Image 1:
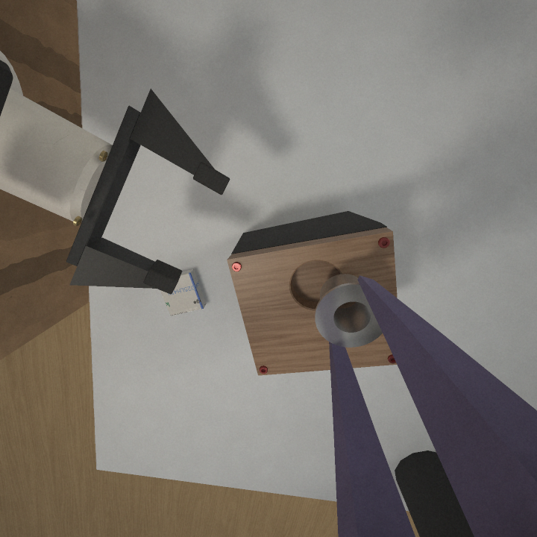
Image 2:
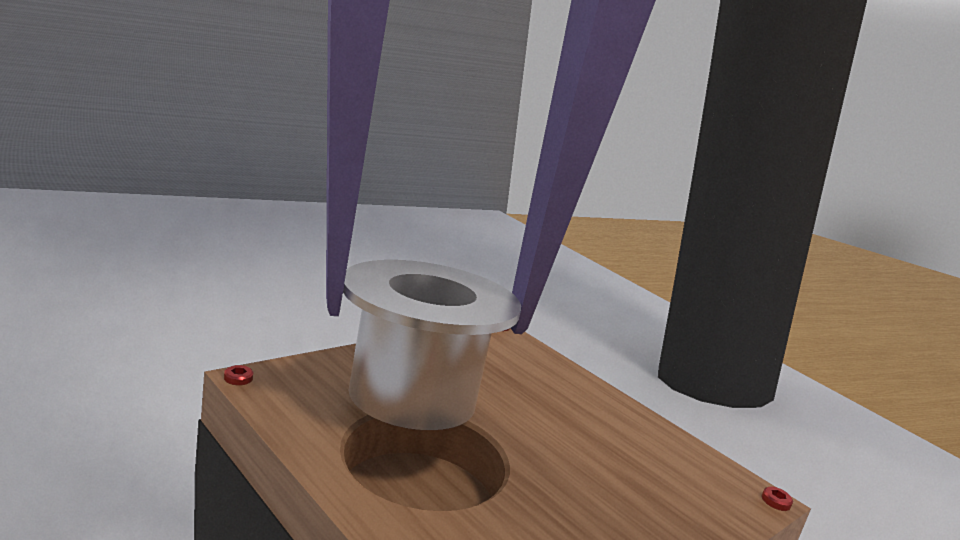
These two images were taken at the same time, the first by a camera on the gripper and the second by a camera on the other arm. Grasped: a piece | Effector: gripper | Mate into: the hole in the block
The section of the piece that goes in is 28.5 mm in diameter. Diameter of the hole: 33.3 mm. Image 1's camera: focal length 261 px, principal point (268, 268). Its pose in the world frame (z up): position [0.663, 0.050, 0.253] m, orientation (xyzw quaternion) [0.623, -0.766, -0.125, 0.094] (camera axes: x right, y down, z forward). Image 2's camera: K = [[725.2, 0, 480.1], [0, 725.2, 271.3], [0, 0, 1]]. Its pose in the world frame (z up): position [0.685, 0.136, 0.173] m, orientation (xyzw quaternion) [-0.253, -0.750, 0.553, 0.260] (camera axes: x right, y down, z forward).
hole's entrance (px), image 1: (316, 286)
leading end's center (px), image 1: (343, 295)
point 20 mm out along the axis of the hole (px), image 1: (318, 300)
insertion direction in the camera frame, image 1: [0.13, -0.33, 0.93]
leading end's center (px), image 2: (412, 396)
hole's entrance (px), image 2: (426, 453)
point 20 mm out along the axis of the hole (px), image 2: (443, 368)
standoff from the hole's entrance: 3.5 mm
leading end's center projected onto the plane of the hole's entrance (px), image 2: (410, 410)
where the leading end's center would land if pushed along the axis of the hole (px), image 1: (342, 292)
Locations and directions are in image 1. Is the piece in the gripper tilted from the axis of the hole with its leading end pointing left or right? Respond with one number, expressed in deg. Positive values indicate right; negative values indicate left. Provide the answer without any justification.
-2
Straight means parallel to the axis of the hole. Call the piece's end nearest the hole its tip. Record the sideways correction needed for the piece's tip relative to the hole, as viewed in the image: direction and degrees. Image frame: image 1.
Right, 2°
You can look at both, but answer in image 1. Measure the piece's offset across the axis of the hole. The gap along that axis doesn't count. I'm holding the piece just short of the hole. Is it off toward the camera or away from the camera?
It's off away from the camera.
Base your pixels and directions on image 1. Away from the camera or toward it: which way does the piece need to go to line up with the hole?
toward
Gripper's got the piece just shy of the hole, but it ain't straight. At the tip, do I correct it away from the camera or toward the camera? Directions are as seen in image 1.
Away
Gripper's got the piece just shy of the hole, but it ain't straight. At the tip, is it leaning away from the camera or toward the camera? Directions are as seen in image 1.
Toward
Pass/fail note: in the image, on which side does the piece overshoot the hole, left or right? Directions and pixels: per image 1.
Right
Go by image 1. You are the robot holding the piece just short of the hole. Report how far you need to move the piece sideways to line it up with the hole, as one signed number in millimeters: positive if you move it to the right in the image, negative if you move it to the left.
-14.5 mm
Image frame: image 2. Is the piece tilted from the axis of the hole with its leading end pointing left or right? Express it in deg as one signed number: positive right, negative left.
0
